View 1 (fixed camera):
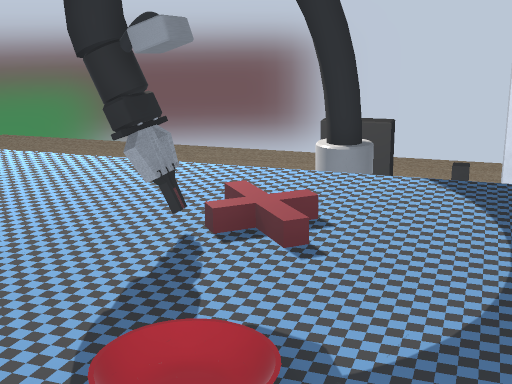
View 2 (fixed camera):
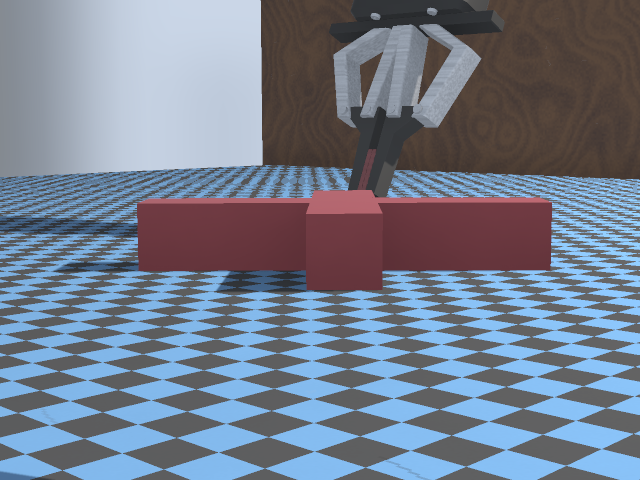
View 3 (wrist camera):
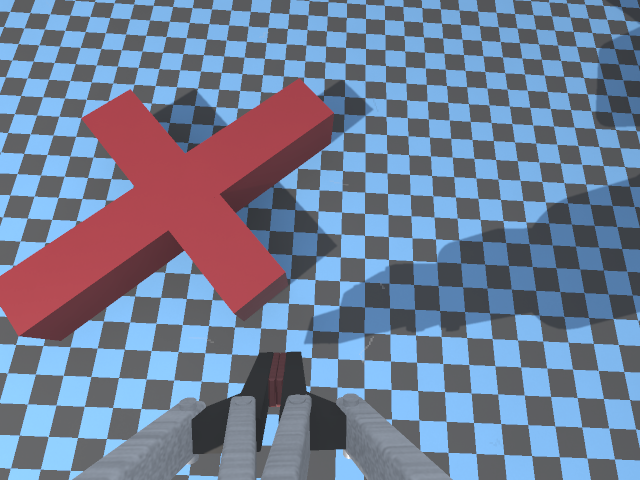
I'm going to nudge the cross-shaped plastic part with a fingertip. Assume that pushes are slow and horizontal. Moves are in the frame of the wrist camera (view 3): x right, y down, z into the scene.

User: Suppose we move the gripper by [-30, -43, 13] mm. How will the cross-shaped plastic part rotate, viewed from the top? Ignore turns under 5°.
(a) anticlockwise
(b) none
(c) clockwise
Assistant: b

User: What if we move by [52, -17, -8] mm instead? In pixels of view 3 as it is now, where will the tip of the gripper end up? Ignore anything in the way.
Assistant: [419, 324]

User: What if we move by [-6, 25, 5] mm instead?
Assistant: [266, 423]
